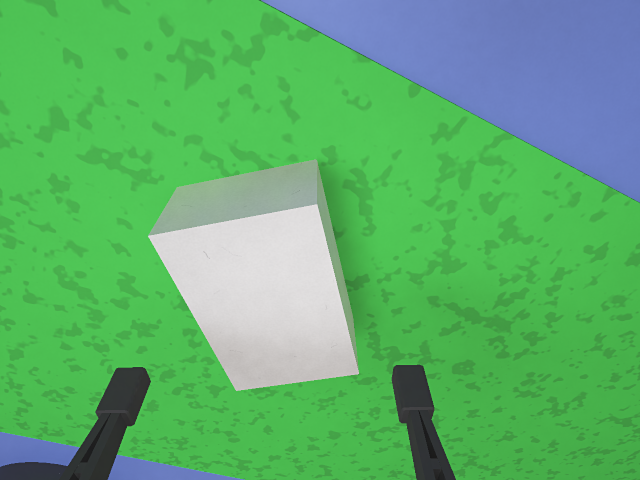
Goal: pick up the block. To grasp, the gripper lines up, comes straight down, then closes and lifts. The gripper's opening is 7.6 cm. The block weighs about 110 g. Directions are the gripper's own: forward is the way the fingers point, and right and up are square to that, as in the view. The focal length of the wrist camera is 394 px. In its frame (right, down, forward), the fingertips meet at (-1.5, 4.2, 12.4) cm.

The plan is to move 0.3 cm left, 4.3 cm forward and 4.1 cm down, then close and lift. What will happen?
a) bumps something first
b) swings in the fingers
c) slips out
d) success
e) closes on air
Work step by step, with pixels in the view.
Open fingertips: (197, 349) and (361, 347)
Their height above the table: 0.8 cm
Way in: clear.
The fingers overlap it by 2.2 cm from their tips.
They meet a corner or a slope.
That's too steep for friction to hold.
Answer: c

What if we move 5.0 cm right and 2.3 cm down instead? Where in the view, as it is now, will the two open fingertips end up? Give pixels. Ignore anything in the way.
(310, 413) and (528, 411)
